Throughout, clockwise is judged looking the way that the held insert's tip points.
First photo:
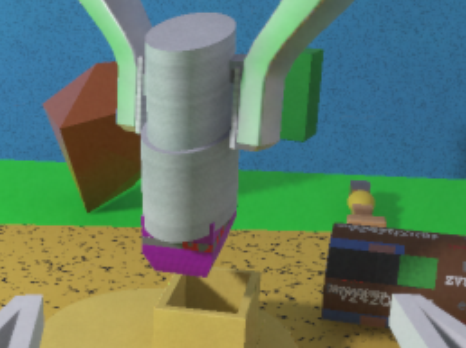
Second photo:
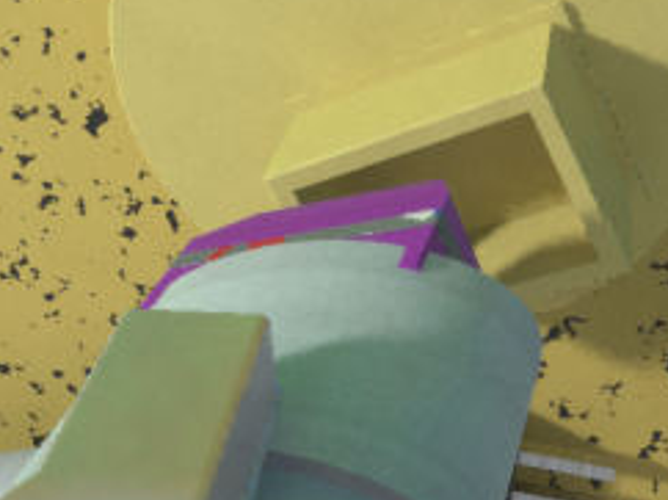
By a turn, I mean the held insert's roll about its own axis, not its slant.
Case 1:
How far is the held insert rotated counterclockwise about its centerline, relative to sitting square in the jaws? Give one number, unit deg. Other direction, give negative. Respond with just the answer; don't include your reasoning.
19
